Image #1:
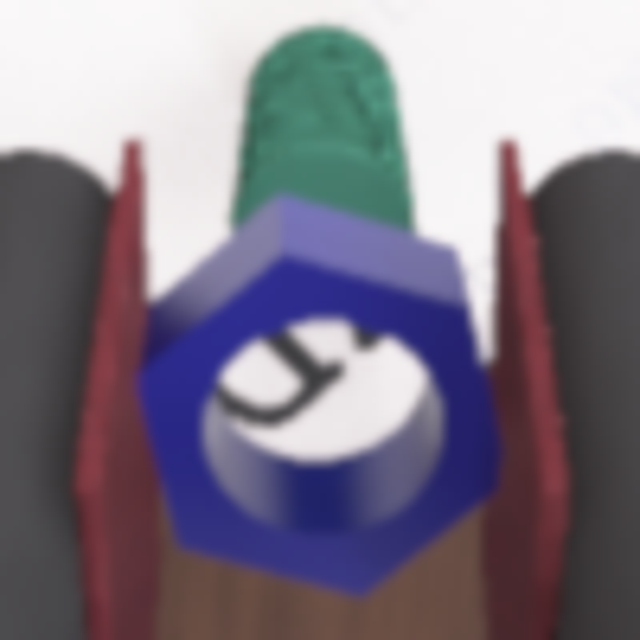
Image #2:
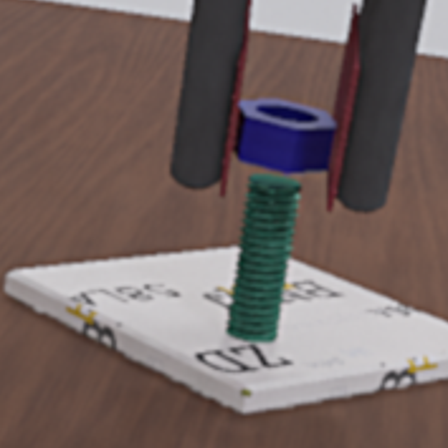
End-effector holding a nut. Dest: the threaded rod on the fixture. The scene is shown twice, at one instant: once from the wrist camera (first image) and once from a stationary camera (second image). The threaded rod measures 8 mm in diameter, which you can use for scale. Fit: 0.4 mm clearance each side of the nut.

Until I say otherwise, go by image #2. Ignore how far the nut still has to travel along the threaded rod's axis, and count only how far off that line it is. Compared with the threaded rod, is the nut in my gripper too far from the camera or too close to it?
It's too close to the camera.
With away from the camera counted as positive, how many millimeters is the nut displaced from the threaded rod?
-4 mm
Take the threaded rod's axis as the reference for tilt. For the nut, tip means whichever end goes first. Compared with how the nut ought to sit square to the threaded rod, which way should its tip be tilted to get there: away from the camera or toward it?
Toward it
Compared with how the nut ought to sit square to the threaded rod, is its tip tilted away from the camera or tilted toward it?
Away from the camera
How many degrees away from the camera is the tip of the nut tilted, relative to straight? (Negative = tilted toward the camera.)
3.3°
